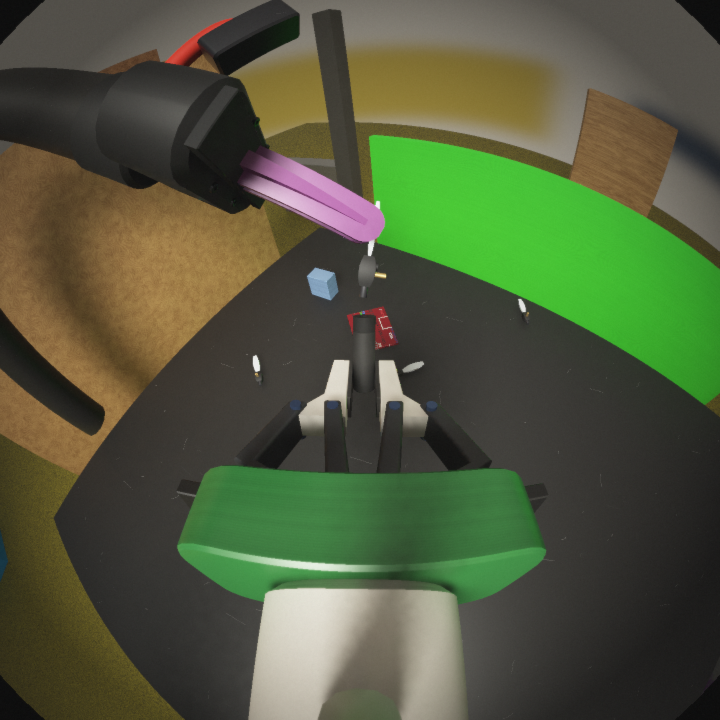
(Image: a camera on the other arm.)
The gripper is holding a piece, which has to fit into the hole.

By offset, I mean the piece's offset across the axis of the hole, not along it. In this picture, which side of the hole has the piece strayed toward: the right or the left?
It has strayed toward the left.

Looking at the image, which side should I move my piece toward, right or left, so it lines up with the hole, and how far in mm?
Right, 0.9 mm

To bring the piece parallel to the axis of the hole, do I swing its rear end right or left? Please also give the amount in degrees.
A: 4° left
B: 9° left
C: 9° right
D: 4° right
B

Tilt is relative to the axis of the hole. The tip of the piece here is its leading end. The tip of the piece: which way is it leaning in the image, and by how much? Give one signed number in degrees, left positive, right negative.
9°

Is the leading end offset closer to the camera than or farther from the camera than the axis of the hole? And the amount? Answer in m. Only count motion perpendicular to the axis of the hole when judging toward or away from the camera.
Unclear from this view: somewhere between 0.0010 m farther and 0.0130 m farther. I'd look again from closer, or from another side.

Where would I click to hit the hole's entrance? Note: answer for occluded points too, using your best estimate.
(364, 316)

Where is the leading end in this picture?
(362, 297)

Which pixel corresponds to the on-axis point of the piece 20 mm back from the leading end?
(369, 256)

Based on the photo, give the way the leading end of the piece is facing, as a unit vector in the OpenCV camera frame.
[-0.15, 0.94, 0.29]

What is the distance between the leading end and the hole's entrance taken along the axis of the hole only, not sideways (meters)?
0.0084

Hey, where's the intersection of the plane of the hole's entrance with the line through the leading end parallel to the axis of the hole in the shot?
(362, 314)
